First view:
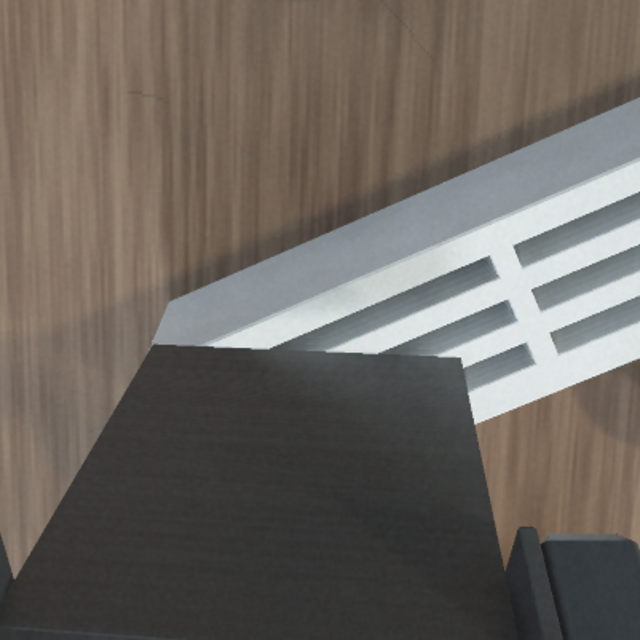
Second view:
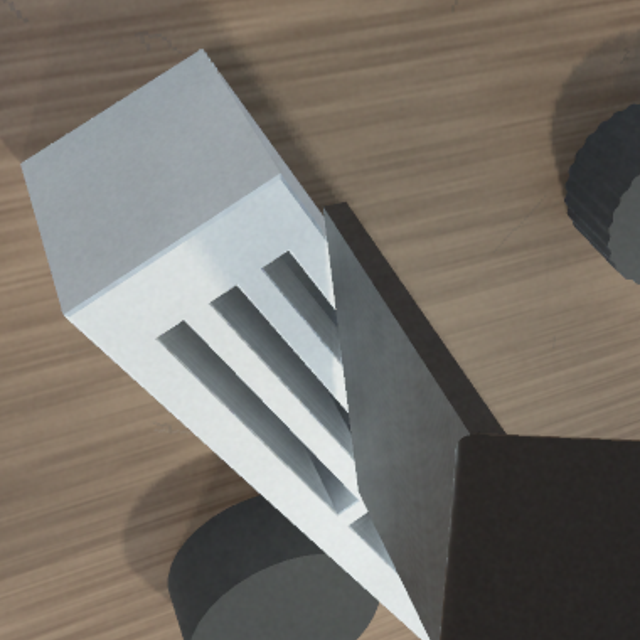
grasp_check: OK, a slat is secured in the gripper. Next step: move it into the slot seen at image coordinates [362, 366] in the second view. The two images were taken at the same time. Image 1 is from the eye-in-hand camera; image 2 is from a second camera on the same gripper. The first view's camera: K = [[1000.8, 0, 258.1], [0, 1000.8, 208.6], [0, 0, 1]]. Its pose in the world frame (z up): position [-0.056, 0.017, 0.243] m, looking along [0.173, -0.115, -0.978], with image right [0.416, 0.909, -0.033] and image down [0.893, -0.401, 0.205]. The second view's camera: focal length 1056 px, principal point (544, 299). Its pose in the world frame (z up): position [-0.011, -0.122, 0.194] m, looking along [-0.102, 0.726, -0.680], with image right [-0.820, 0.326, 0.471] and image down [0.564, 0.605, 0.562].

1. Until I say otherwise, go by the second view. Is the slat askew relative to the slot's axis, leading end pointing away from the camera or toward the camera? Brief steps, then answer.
Leading end at (352, 358)
30 mm back along its center line: (420, 481)
If it were straight, that would be at (429, 491)
The difference has a component of 12.6 px toward the camera
At about 4.61 px/mm, that's 12.6 / 4.61 = 2.7 mm
Its tail end leans asin(2.7 / 30) = 5° that way, so its leading end points away from the camera
Answer: away
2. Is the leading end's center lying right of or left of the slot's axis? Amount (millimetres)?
left, 0.7 mm
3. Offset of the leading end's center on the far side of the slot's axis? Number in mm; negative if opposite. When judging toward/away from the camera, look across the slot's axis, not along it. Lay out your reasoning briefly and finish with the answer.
The second view: leading end at (352, 358), slot at (362, 366)
The first view: leading end at (304, 359), slot at (352, 326)
Let g be the gap along the axis, d the offset away from the second view's camera, and s the offset to the right in the second view
s ≈ -0.7 mm
In the second view it looks -1.8 mm out along the axis: 0.7 g + 0.71 d = -1.8
In the first view it looks -9.4 mm across the axis (right is positive): 0.99 d - 0.13 s = -9.4
Solving: g = 7.2 mm, d = -9.6 mm
Answer: -9.6
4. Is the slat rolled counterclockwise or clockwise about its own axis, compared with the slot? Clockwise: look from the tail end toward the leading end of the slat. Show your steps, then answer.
Across its leading end, its midline runs from (341, 361) to (362, 356)
Matched to the slot, that would run from (343, 365) to (361, 352)
So it's rolled about 25° clockwise
Answer: clockwise
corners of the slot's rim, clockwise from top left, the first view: (209, 374), (489, 255), (499, 277), (220, 395)
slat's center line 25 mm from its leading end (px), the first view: (292, 421)
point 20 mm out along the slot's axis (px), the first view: (359, 365)
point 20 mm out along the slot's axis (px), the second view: (408, 445)
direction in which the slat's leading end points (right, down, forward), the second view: [-0.44, -0.50, 0.74]
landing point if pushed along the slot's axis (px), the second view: (336, 331)
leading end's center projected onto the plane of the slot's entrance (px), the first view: (303, 345)
